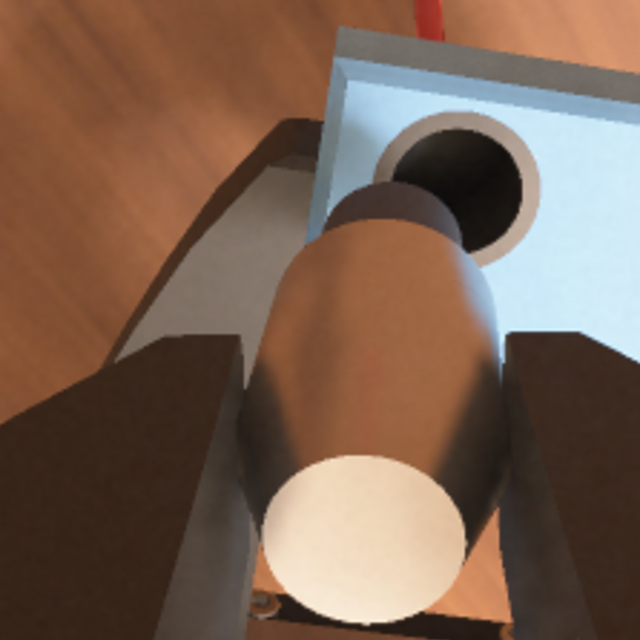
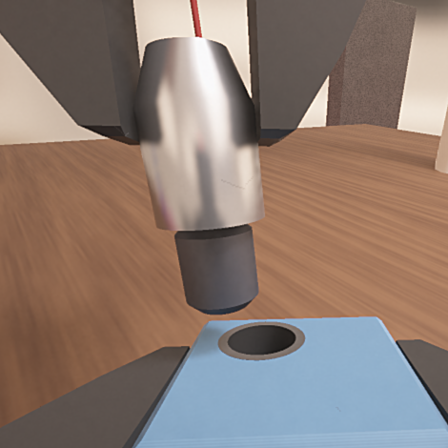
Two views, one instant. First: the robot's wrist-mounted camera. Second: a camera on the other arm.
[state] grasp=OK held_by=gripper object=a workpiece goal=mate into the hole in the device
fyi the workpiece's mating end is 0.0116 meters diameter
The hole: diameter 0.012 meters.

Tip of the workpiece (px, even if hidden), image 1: (391, 238)
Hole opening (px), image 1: (456, 192)
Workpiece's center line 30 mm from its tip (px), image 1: (370, 463)
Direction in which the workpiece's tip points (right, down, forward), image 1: [0.05, -0.32, 0.95]
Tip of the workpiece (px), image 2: (224, 304)
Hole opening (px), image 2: (262, 338)
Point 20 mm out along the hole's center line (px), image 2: (256, 225)
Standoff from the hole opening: 7 mm
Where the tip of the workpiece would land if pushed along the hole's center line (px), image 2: (227, 345)
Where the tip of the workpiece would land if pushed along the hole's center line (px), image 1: (390, 207)
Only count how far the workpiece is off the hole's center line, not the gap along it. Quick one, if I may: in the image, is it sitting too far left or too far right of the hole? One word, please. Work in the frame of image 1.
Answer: left
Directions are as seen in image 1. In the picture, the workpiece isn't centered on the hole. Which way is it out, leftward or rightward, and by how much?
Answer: Leftward, 6 mm
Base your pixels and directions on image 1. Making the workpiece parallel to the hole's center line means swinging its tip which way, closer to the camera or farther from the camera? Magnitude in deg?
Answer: Farther, 2°
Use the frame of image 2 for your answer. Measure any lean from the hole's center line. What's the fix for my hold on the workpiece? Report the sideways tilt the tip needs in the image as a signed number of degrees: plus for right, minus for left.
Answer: -3°
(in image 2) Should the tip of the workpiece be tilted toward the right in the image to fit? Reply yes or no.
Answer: no
